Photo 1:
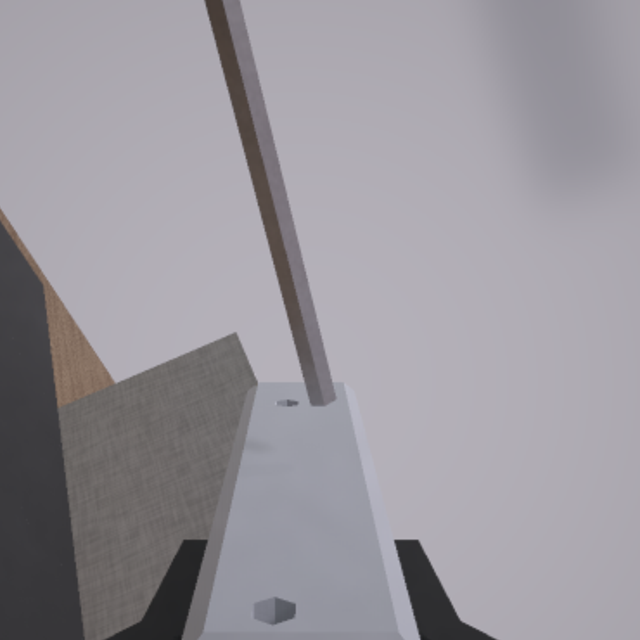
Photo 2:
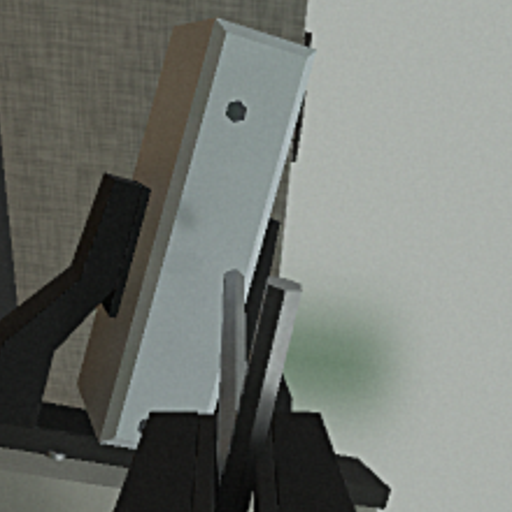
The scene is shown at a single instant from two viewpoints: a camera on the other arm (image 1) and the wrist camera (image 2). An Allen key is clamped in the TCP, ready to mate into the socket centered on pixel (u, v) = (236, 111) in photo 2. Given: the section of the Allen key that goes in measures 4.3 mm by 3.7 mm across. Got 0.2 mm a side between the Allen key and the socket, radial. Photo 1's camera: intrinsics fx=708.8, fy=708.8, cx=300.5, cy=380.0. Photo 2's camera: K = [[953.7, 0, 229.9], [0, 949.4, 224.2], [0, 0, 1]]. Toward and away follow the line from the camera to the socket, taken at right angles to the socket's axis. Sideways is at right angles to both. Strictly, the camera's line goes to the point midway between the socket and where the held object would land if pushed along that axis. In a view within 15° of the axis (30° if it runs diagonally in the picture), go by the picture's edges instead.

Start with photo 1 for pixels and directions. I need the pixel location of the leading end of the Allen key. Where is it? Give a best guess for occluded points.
(323,400)

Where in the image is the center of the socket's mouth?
(287,403)

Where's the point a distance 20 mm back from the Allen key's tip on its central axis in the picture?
(289,267)

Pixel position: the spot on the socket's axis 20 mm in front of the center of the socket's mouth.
(286,297)

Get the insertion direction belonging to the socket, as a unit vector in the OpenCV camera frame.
[0.00, 0.97, 0.26]

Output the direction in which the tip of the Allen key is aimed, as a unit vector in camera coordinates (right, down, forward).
[0.23, 0.87, 0.43]

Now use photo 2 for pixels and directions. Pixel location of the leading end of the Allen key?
(233,278)

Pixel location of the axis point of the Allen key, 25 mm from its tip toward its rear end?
(233,326)

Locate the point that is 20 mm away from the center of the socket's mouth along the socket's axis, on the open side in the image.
(266,115)

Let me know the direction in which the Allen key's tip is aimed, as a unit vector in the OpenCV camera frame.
[0.01, -0.28, 0.96]

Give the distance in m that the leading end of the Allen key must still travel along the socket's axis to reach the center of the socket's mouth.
0.0102 m

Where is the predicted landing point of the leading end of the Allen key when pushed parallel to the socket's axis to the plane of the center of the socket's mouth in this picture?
(220,268)

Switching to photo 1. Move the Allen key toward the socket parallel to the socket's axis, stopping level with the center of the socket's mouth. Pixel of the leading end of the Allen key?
(322,467)

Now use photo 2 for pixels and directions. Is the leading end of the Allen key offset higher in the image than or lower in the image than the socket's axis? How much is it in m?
0.0309 m lower

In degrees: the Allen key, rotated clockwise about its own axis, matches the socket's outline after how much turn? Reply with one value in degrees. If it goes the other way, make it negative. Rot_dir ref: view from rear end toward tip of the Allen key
5

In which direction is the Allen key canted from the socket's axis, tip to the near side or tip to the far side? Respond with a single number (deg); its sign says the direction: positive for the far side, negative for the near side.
12

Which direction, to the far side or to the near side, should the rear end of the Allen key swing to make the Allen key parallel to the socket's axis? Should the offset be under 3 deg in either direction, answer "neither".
Far side

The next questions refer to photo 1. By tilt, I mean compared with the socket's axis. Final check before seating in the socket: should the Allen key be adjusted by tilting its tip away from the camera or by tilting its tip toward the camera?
It should be adjusted by tilting its tip 11° toward the camera.

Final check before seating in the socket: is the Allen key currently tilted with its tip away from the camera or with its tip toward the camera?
It is tilted with its tip 11° away from the camera.

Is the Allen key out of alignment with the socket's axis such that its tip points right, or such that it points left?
Right
